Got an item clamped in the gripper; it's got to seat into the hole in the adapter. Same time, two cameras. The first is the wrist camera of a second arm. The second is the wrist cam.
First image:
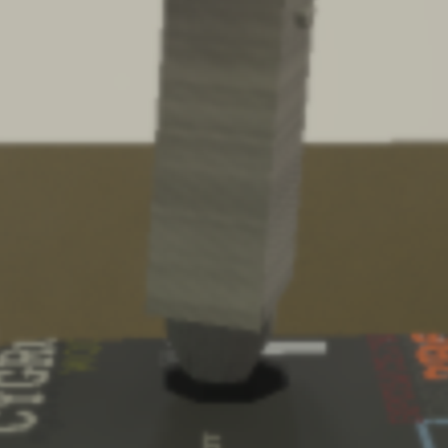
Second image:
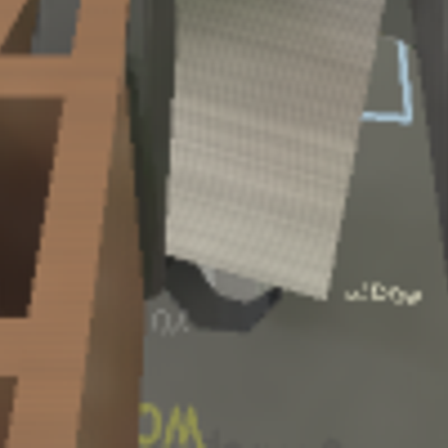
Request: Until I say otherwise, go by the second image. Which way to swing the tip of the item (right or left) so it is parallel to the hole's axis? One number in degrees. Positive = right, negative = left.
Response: -2.7

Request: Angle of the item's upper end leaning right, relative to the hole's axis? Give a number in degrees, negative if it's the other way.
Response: -2.7

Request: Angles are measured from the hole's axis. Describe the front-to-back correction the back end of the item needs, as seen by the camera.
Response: Leaning toward the camera

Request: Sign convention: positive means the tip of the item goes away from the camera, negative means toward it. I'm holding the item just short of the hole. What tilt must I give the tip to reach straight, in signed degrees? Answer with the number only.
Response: 5.0

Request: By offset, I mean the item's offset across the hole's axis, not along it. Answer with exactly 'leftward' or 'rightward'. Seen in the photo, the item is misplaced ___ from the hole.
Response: rightward

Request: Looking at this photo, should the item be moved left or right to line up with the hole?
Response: It should be moved left.
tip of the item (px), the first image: x=217, y=370
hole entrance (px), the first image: x=225, y=377
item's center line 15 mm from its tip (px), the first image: x=229, y=191
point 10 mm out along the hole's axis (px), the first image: x=221, y=260
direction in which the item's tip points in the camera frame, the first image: [-0.05, 0.98, 0.18]
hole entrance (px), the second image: x=221, y=266
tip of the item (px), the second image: x=239, y=269
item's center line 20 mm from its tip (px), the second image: x=261, y=117
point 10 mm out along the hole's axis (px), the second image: x=235, y=206
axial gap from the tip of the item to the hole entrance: 1 mm
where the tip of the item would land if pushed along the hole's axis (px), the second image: x=237, y=276
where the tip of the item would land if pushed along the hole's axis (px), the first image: x=217, y=383
